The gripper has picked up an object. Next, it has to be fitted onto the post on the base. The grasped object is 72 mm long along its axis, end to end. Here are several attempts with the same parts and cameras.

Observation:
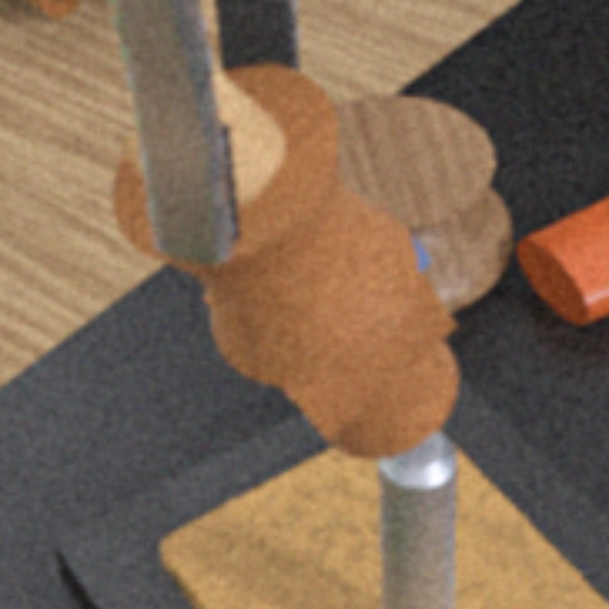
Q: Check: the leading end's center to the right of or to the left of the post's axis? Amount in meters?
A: 0.0047 m left
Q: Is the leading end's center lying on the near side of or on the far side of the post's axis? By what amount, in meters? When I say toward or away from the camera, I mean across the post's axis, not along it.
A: 0.0011 m to the far side
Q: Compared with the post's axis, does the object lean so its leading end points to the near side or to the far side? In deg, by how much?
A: 13° to the far side
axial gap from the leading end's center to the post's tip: 0.0110 m

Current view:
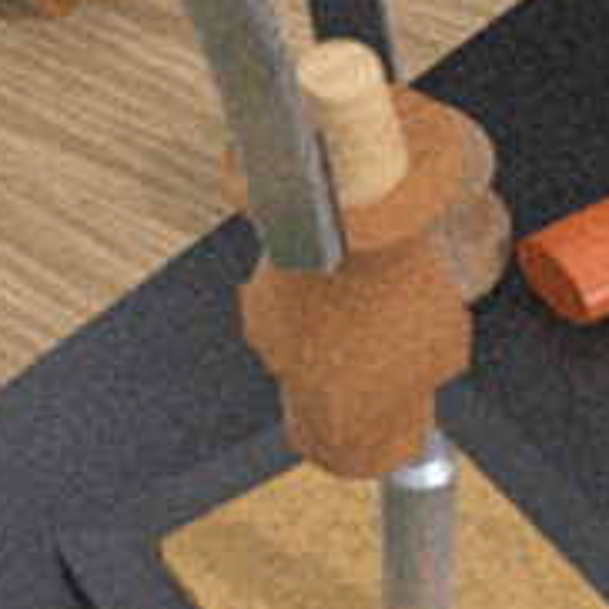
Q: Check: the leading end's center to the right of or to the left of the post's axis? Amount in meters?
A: 0.0086 m left
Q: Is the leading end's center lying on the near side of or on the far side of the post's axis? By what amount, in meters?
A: 0.0045 m to the far side
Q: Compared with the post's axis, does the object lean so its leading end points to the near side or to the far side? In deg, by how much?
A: 8° to the far side
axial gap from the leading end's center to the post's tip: 0.0019 m

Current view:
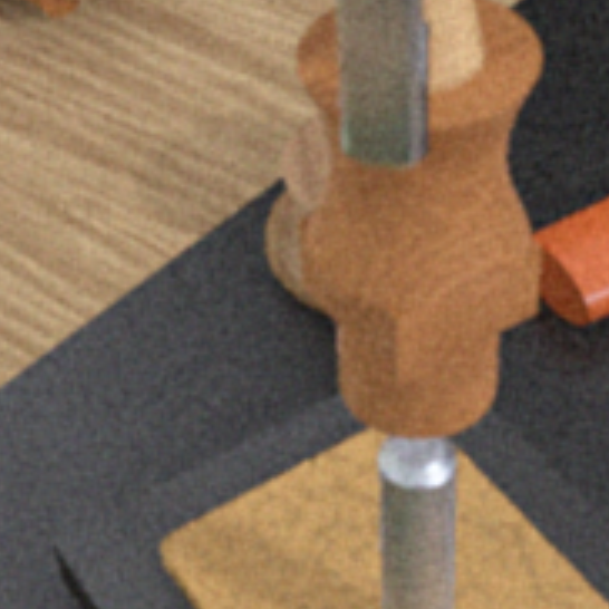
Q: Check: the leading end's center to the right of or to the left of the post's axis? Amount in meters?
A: 0.0000 m
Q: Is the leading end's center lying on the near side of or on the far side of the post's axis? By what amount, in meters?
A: 0.0000 m
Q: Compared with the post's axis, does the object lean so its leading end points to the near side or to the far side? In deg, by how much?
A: 0°
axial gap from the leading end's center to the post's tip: 0.0142 m

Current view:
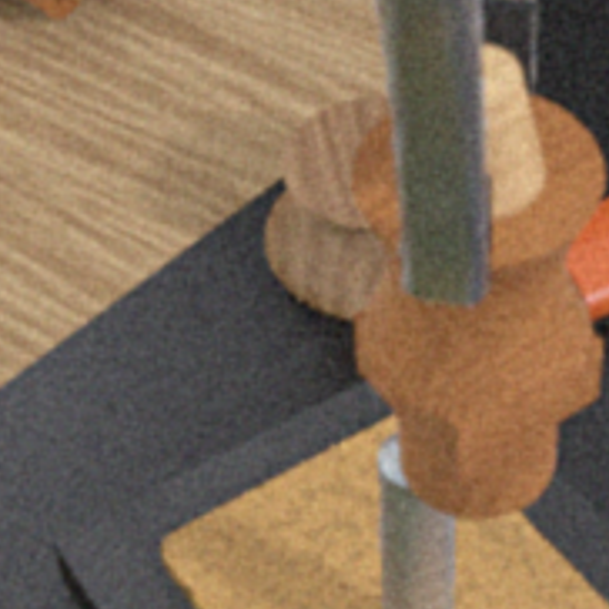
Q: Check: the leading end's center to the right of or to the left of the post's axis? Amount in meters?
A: 0.0084 m right
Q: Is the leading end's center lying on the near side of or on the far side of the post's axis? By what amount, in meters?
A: 0.0071 m to the near side
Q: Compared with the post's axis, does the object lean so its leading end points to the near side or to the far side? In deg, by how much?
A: 6° to the far side
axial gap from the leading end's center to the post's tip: 0.0073 m

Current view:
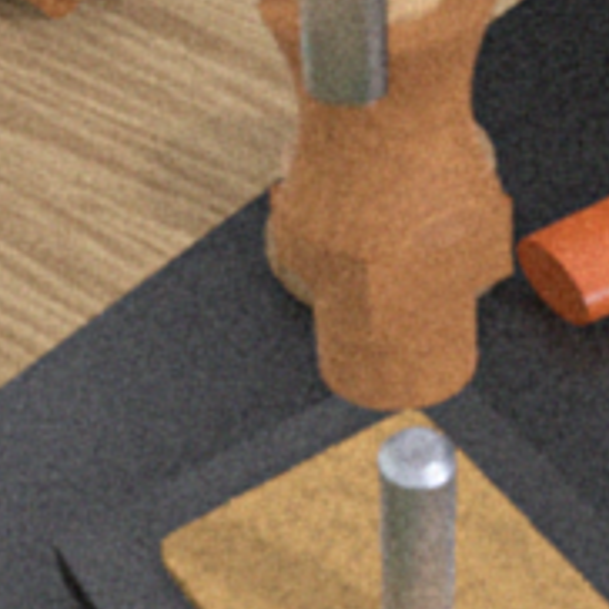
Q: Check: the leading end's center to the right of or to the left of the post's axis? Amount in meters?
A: 0.0028 m left
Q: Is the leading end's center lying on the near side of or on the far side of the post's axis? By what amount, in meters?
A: 0.0011 m to the far side
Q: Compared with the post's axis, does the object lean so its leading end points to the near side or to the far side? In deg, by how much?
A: 7° to the near side
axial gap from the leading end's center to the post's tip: 0.0174 m

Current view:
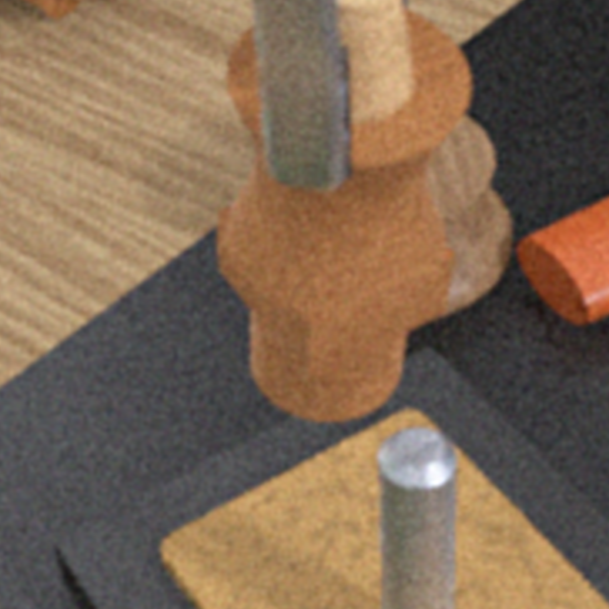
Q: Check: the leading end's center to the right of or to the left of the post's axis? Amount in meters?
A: 0.0132 m left
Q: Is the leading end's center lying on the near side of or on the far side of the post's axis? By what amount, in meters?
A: 0.0060 m to the far side
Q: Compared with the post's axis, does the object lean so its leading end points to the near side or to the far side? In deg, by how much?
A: 8° to the far side
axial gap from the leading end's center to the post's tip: 0.0129 m

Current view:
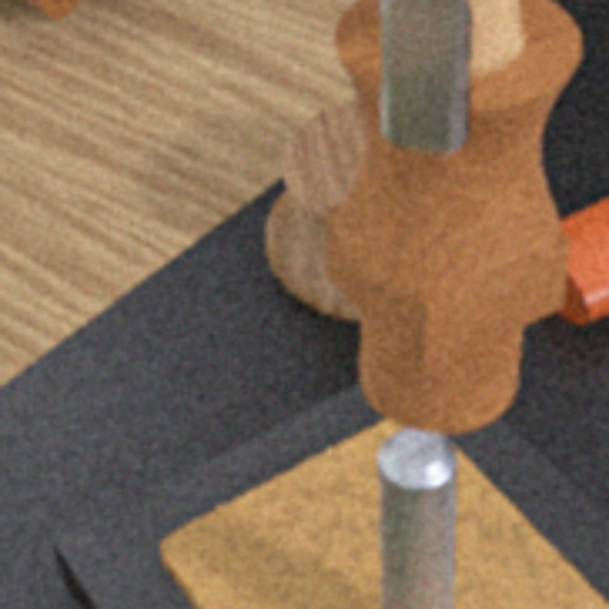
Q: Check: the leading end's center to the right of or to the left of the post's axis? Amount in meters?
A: 0.0029 m right
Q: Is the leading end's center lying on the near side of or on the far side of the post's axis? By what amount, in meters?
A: 0.0005 m to the near side
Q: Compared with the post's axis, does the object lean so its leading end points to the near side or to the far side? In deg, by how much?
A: 2° to the near side
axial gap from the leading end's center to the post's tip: 0.0157 m
